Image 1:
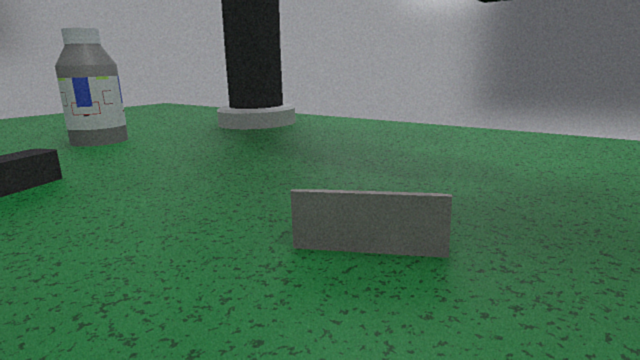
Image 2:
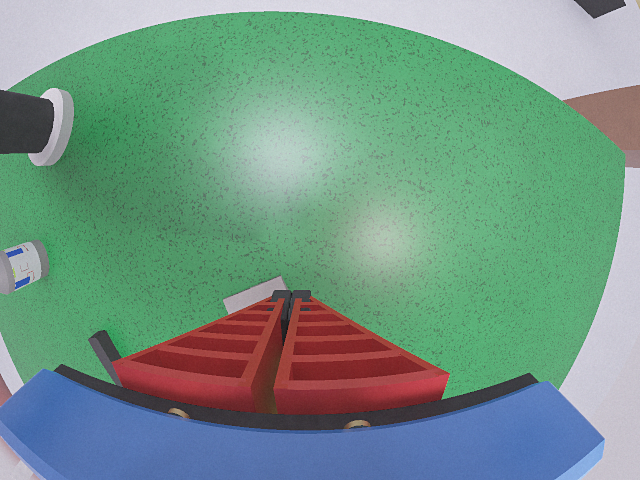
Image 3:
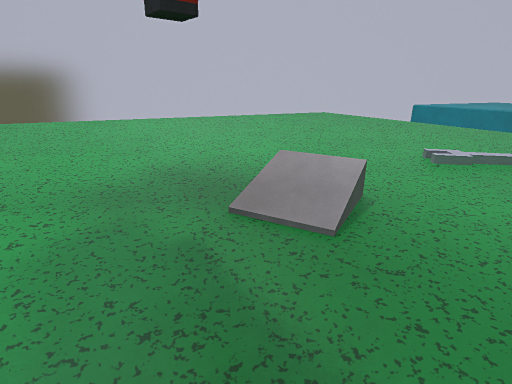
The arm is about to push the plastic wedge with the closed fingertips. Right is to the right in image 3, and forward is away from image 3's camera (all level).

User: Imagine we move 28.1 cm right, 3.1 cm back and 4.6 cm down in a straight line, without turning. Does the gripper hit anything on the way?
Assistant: No
